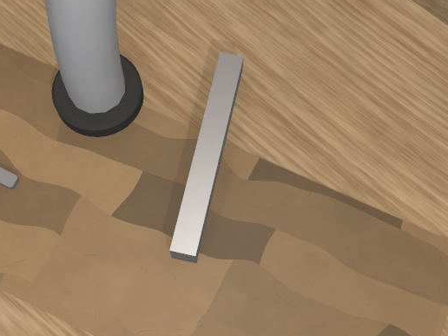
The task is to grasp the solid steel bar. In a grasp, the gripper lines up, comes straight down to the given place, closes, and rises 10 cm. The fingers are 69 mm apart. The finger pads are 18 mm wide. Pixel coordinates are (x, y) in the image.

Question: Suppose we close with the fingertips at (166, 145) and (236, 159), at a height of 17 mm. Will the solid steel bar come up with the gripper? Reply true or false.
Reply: true
